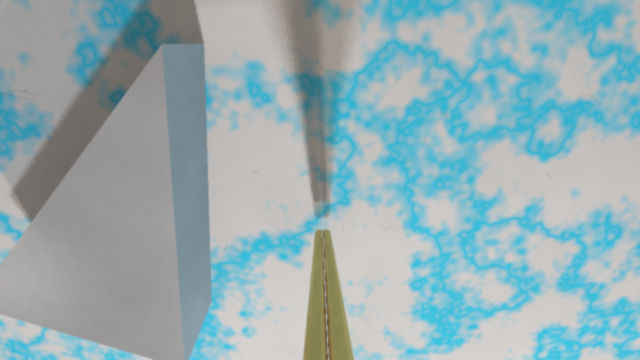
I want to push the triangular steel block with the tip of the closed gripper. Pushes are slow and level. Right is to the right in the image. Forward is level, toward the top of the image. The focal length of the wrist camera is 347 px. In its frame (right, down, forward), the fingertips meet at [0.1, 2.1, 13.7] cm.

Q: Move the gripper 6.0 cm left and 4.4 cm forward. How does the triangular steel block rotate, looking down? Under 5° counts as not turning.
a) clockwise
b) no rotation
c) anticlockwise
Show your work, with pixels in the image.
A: The push goes from [322, 233] to [148, 122].
In the image, it goes mostly left.
The center of mass is at [131, 232]. Projected to the push's height, it's at [144, 218].
The push's line passes above the center of mass.
Pushing left, above the center of mass, turns it counterclockwise.
Answer: c
